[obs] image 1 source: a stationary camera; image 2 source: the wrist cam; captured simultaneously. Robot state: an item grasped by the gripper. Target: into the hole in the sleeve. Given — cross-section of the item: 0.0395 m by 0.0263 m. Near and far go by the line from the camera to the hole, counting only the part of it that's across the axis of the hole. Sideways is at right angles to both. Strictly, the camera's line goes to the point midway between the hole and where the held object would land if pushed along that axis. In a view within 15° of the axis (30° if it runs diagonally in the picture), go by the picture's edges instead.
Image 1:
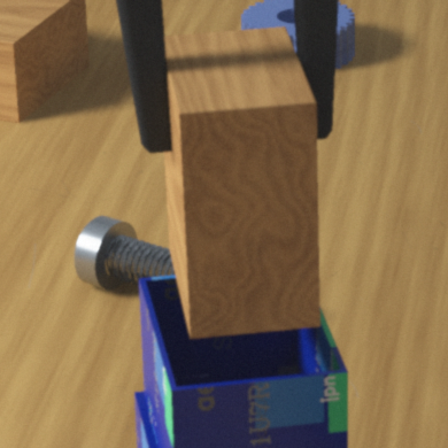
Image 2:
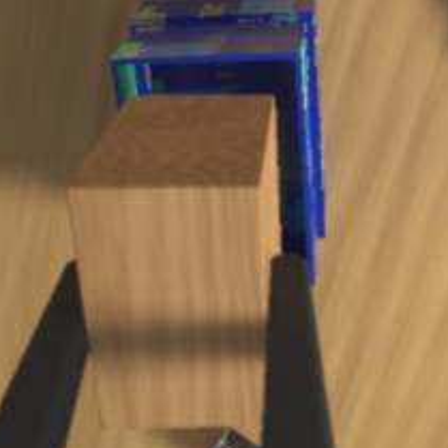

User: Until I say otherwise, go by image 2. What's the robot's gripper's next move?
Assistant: Roll the item 2 deg anticlockwise, as seen from its rear end. Then slide it straight in.
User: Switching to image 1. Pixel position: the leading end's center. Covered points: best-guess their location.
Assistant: x=242, y=287
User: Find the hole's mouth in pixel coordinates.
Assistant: x=239, y=323
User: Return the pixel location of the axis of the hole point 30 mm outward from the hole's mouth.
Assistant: x=236, y=193
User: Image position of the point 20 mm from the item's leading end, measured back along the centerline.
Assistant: x=239, y=200
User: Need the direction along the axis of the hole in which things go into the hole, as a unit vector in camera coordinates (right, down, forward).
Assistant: [0.02, 0.88, 0.48]
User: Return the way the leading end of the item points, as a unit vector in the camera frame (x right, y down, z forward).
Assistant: [0.03, 0.87, 0.49]
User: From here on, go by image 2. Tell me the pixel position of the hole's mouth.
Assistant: x=218, y=179
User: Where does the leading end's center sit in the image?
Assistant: x=209, y=196
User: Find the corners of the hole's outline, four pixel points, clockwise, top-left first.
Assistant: x=117, y=65, x=295, y=58, x=309, y=280, x=150, y=287
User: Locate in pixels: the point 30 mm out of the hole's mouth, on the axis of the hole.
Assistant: x=200, y=238
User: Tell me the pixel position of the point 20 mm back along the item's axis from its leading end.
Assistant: x=198, y=237
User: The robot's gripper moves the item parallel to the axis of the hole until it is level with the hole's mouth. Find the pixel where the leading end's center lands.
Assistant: x=214, y=182
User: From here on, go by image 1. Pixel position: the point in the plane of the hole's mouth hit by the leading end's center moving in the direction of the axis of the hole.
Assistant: x=243, y=321
